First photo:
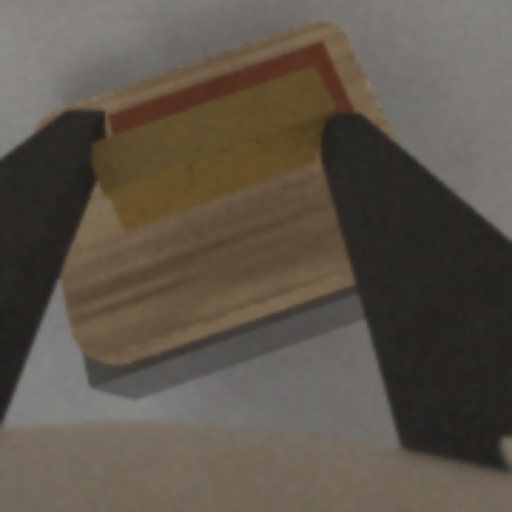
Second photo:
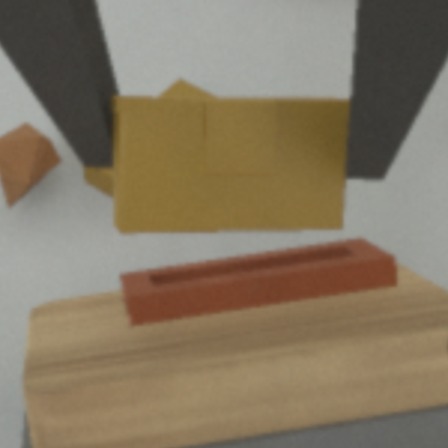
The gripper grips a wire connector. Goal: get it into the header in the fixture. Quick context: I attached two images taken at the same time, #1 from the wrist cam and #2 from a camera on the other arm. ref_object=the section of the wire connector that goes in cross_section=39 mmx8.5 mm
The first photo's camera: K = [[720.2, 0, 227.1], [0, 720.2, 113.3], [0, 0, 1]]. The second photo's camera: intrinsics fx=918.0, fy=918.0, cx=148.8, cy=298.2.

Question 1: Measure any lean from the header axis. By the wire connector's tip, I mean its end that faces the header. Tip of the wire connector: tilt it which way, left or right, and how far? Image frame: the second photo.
8° to the right

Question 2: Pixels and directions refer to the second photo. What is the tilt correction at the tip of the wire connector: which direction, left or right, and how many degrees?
Right, 8°

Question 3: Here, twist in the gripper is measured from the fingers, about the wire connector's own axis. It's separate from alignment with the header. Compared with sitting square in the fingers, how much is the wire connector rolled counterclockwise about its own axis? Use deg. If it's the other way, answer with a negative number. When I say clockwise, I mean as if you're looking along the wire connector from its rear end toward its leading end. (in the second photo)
+22

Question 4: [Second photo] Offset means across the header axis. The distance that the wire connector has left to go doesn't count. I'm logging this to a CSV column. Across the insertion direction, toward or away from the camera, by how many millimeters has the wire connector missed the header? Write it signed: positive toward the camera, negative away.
18

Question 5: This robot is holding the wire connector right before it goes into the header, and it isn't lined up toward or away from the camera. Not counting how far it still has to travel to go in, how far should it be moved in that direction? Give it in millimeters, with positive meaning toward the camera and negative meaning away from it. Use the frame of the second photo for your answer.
-18 mm

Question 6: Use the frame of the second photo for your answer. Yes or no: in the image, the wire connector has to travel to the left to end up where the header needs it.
No

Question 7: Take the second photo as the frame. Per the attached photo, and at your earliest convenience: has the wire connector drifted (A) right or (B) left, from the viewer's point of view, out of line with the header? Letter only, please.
B

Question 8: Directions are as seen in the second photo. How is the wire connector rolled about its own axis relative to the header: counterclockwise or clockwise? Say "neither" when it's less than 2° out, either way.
Counterclockwise
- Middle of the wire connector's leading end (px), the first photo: (214, 176)
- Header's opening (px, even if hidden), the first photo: (228, 115)
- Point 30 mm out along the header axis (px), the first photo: (205, 44)
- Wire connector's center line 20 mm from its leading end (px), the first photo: (213, 131)
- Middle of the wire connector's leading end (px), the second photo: (227, 227)
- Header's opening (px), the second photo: (251, 265)
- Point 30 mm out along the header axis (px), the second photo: (235, 108)
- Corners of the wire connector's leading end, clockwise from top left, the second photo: (112, 224), (326, 221), (344, 230), (119, 234)
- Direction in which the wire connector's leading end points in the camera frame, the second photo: [-0.02, 0.97, 0.26]
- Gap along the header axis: 11 mm
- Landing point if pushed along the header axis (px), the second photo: (234, 290)
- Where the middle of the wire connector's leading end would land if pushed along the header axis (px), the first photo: (223, 196)
